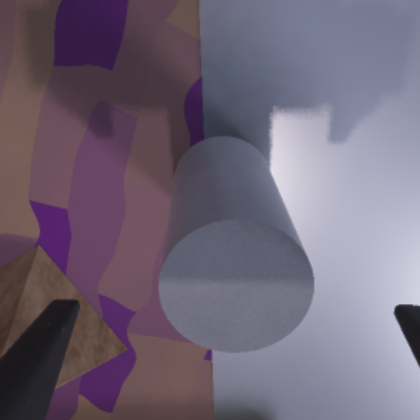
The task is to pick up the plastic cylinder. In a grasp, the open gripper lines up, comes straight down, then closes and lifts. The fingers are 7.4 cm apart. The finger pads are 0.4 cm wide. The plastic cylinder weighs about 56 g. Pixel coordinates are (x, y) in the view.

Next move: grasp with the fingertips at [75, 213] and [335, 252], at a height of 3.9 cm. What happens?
It's held firmly, and lifts cleanly.
